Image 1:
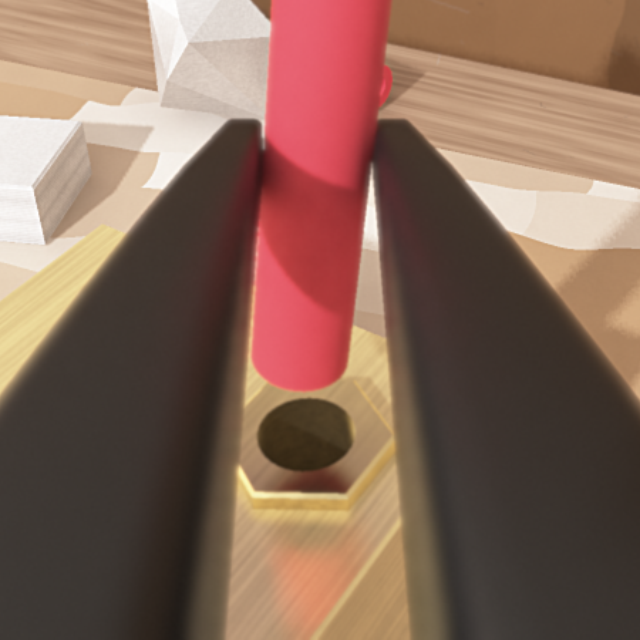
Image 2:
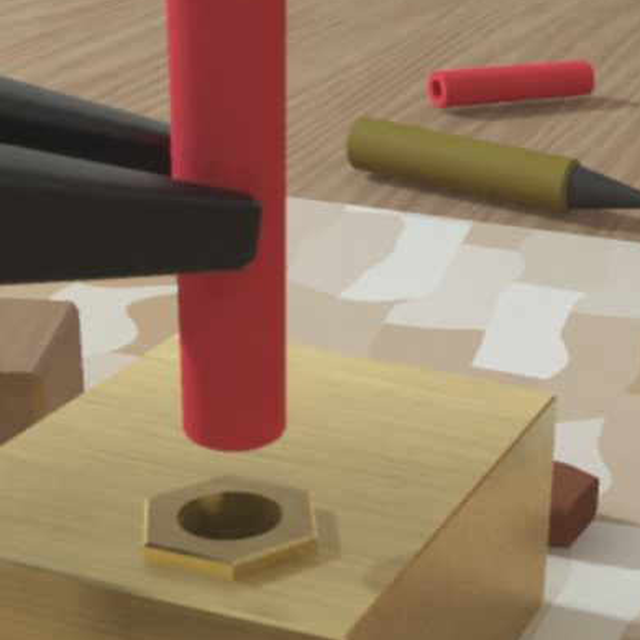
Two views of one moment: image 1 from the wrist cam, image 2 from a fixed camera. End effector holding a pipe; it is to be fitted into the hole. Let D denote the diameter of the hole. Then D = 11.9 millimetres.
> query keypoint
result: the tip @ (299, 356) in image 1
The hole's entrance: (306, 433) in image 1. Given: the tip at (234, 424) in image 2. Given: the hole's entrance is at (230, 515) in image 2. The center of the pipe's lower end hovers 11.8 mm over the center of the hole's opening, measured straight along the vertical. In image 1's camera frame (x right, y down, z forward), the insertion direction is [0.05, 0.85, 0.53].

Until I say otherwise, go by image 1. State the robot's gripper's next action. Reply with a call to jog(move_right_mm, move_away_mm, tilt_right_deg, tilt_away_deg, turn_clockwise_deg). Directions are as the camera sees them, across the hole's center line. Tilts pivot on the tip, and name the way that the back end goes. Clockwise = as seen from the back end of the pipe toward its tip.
jog(0.0, -0.7, -7, 1, 0)
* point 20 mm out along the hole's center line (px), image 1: (295, 305)
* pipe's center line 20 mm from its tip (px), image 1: (312, 217)
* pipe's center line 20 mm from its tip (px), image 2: (231, 269)
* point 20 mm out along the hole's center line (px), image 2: (226, 359)
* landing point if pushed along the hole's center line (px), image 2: (237, 514)
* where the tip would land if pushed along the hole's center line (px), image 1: (305, 428)
